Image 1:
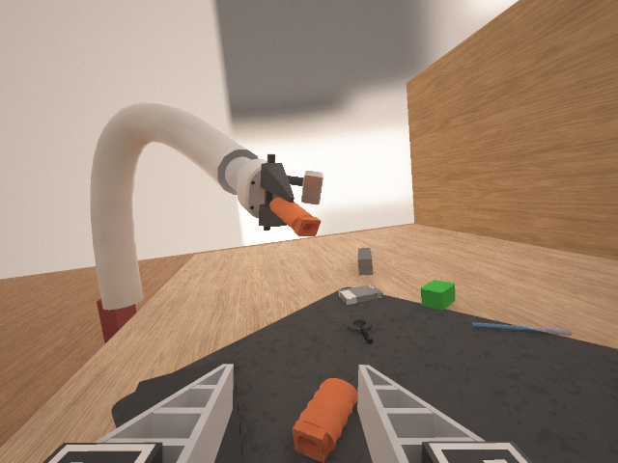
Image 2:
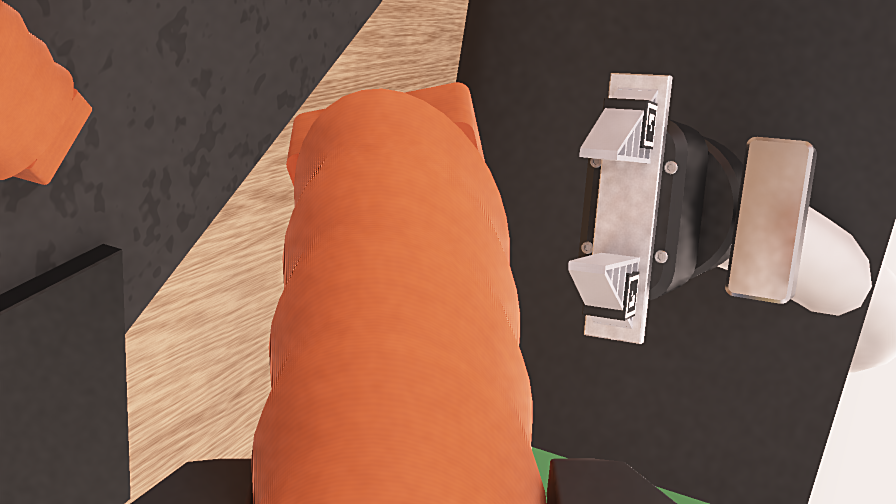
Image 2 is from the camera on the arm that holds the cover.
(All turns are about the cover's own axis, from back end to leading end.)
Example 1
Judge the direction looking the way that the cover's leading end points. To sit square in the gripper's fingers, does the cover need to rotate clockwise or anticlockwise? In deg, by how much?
Clockwise, 12 degrees
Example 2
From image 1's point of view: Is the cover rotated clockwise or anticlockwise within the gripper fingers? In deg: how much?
Clockwise, 12 degrees
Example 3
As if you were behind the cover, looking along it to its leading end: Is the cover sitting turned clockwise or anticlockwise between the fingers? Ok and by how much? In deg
Anticlockwise, 12 degrees
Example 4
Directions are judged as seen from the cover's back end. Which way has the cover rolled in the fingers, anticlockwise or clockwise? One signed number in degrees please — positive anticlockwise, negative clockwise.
+12
